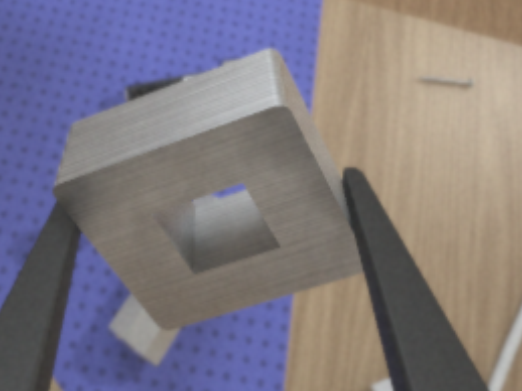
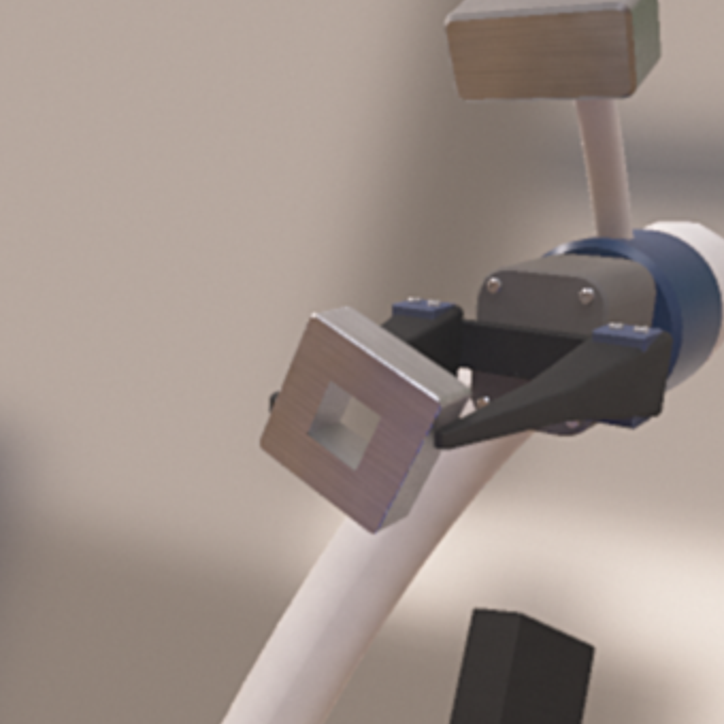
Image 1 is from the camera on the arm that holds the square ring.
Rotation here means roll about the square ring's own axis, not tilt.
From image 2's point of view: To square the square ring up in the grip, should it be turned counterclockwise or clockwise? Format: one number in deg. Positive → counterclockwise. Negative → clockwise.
23.6

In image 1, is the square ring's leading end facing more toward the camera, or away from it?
Away

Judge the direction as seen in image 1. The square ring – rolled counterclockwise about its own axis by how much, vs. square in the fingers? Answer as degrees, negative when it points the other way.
23.6
